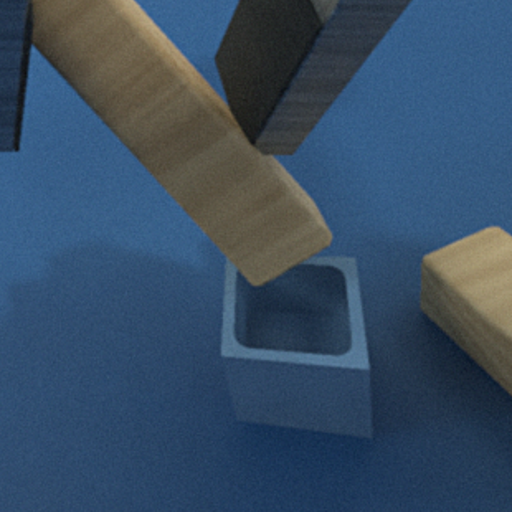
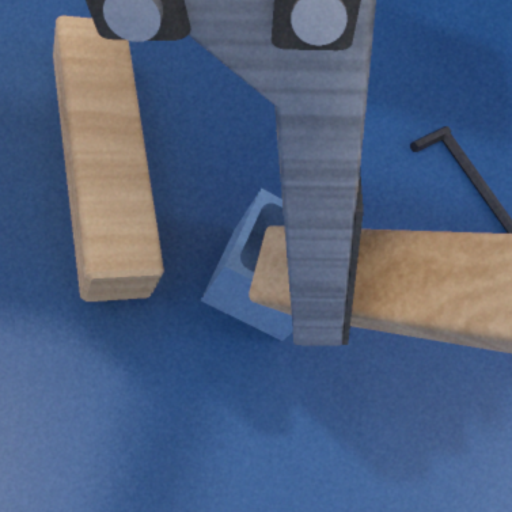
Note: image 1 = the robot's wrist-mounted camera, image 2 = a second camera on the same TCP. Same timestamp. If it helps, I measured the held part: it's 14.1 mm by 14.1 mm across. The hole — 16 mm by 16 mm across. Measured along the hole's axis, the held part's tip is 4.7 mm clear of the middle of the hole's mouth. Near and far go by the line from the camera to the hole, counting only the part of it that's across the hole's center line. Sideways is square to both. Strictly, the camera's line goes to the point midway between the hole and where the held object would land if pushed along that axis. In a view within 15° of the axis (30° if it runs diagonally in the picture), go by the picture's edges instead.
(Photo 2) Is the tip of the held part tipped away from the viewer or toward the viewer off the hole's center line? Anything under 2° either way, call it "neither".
Away
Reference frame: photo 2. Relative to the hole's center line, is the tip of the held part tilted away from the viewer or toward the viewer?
Away
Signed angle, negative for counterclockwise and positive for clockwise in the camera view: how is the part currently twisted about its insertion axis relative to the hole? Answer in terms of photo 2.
-17°
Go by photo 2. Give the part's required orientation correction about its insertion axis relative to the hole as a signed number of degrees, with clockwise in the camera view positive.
17°
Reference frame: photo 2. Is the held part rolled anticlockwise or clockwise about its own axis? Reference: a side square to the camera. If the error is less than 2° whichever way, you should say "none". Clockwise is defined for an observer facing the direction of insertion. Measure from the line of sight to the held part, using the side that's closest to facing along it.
Clockwise
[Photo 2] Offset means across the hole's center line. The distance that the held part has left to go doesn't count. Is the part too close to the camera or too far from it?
Too close
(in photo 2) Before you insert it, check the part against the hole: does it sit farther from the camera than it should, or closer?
Closer
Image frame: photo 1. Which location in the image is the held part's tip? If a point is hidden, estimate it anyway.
(286, 245)
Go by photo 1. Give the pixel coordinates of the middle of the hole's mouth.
(289, 305)
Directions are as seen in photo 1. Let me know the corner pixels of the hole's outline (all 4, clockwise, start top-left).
(236, 262), (344, 265), (354, 357), (233, 347)
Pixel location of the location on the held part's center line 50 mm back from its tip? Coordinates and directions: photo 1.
(77, 14)
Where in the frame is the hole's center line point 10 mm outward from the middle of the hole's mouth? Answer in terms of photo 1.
(283, 263)
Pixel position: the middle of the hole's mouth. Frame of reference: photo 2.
(288, 249)
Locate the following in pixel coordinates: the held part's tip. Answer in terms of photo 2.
(281, 272)
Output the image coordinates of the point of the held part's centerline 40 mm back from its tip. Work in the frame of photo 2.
(471, 292)
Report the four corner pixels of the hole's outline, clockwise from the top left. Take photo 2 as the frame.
(266, 198), (335, 236), (310, 301), (236, 263)
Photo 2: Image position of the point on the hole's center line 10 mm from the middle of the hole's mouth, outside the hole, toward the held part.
(307, 226)
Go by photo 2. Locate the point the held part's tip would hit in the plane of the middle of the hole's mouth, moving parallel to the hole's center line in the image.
(273, 281)
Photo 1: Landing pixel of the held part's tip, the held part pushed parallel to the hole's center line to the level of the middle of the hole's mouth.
(289, 264)
